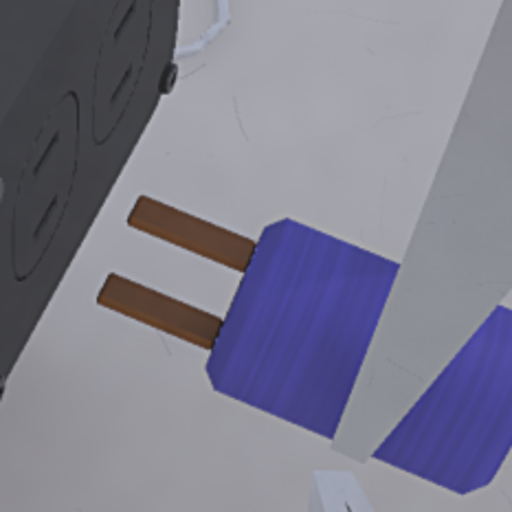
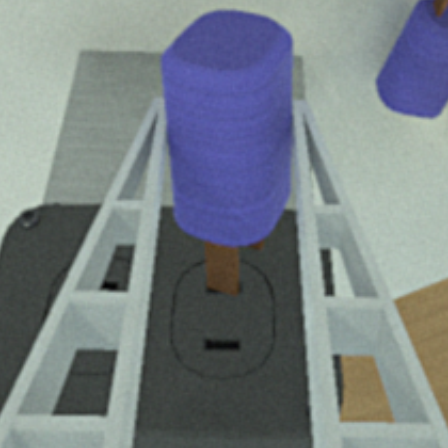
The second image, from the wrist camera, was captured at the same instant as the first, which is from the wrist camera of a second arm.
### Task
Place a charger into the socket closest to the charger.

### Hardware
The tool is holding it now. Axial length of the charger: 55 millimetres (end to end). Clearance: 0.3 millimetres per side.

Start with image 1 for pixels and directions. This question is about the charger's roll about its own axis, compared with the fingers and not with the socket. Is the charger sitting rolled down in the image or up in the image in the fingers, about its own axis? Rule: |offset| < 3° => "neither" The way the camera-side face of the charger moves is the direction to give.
up
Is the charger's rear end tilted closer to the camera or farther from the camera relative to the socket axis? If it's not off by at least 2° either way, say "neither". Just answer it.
farther
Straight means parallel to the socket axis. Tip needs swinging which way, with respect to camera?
Away from the camera.
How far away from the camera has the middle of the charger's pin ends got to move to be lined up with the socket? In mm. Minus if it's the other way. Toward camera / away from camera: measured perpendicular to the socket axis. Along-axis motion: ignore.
-1.9
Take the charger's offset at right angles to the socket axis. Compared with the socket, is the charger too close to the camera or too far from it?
Too far
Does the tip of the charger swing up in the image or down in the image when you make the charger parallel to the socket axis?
down
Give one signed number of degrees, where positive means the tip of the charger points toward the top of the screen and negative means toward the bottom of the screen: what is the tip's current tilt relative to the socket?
4
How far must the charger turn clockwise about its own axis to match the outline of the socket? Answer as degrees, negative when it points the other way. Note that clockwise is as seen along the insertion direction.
-22
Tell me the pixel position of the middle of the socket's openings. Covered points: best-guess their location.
[46, 187]
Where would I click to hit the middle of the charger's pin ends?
[117, 248]
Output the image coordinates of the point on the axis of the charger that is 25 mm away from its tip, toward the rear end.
[296, 323]
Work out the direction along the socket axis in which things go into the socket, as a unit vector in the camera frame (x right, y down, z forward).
[-0.90, -0.32, 0.29]
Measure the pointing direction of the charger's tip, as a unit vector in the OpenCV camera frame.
[-0.91, -0.39, 0.12]
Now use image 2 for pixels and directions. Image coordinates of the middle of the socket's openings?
[223, 314]
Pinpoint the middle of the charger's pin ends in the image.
[236, 267]
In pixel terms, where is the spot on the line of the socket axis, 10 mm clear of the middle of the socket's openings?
[223, 288]
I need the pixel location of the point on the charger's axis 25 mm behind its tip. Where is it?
[232, 173]
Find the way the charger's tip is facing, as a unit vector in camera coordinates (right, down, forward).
[0.03, 0.86, 0.50]
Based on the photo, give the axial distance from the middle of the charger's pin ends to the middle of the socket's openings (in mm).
11.2
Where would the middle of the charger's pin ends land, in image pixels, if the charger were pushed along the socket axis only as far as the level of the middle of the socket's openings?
[235, 296]
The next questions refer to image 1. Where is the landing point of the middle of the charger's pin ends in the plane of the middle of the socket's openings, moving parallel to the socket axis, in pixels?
[38, 221]
